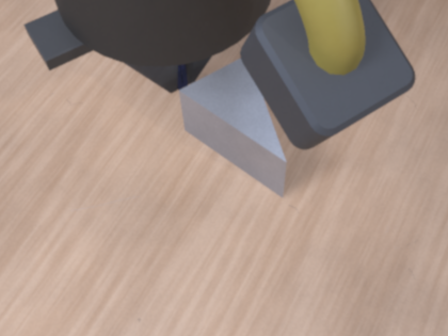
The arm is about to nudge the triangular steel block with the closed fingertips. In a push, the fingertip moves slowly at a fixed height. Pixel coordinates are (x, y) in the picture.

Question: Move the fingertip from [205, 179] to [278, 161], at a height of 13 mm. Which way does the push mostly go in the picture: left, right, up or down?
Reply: right

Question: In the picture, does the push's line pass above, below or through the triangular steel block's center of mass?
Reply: Below it

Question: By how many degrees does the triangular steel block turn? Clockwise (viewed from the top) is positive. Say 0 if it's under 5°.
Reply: -37
